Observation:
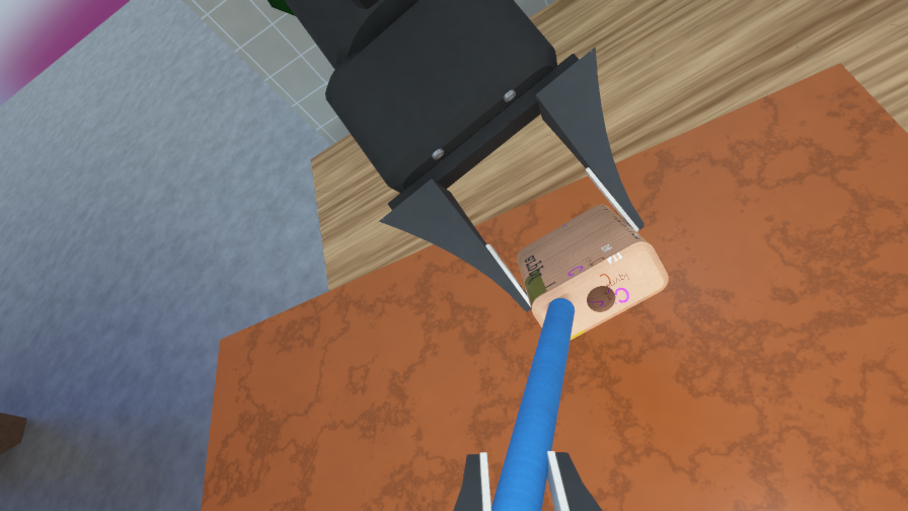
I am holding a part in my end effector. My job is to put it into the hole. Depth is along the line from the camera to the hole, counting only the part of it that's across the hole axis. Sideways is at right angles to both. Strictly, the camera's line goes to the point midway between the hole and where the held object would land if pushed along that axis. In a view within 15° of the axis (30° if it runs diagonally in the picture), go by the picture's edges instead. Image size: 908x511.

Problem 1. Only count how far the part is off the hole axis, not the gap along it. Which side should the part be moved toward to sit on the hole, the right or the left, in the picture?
right
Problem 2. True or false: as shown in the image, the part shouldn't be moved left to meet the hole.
True
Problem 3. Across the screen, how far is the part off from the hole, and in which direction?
13.4 mm to the left
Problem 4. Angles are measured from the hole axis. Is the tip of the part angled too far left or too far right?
Too far right
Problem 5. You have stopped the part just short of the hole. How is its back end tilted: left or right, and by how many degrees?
Left, 14°
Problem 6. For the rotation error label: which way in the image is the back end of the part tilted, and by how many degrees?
Left, 14°
